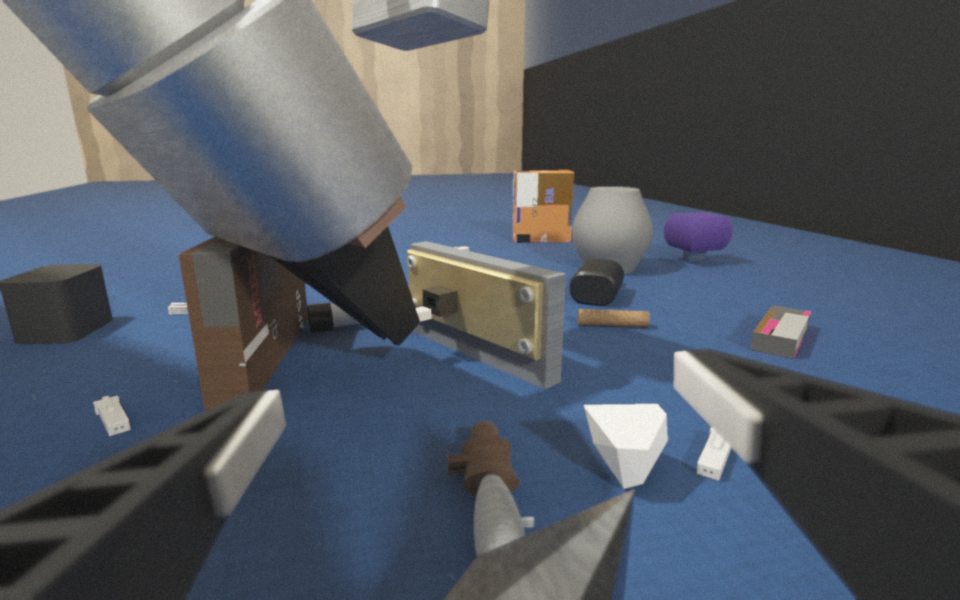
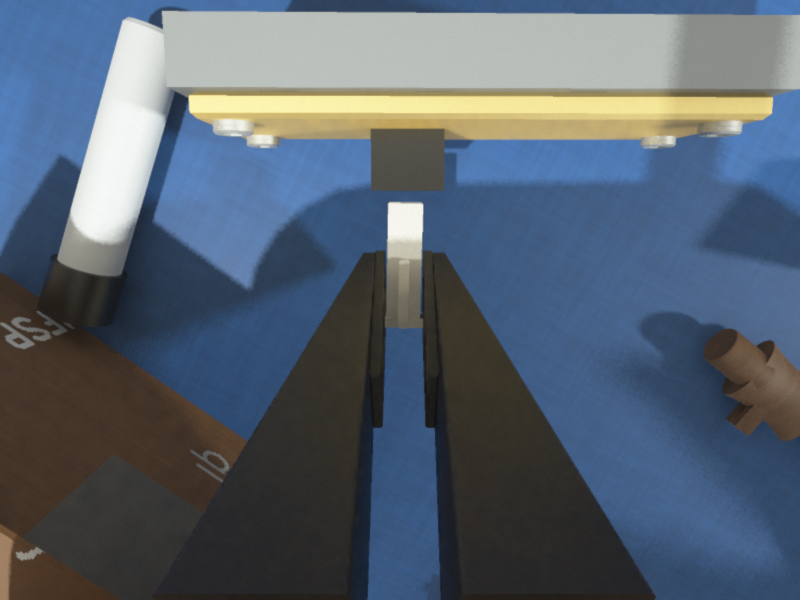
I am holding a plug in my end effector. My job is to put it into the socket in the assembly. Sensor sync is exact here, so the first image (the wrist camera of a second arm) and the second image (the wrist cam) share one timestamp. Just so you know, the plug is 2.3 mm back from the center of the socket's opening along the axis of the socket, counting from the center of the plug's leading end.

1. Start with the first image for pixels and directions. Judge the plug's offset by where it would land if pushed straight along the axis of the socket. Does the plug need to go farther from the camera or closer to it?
Closer to the camera, by 1.8 mm.

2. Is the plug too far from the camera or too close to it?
Too far from the camera, by 1.8 mm.

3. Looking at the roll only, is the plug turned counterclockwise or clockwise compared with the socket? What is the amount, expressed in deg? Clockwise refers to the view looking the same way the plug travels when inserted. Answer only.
Counterclockwise, 1 deg

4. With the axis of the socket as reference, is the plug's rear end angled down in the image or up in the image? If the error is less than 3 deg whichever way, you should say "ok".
ok
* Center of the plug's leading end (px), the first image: (427, 312)
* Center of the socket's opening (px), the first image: (430, 303)
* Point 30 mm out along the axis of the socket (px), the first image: (379, 316)
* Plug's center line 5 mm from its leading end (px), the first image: (419, 314)
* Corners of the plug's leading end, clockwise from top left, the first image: (423, 306), (431, 309), (431, 318), (423, 315)
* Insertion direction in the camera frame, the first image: [0.74, -0.20, 0.65]
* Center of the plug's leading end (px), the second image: (405, 202)
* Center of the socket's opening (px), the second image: (406, 190)
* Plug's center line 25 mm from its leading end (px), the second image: (402, 321)
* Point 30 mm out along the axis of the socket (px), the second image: (406, 338)
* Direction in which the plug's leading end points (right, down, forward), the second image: [0.02, -0.99, -0.15]
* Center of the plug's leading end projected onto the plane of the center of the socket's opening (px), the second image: (405, 191)
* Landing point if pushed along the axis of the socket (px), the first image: (431, 311)

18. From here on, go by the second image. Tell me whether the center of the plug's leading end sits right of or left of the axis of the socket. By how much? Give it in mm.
Left, 0.2 mm

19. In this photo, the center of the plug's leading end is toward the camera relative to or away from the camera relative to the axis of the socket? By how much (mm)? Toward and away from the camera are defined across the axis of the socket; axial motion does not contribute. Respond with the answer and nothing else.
Away, 4.4 mm

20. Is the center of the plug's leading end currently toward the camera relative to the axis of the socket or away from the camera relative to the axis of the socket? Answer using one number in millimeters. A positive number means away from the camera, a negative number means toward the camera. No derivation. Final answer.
4.4
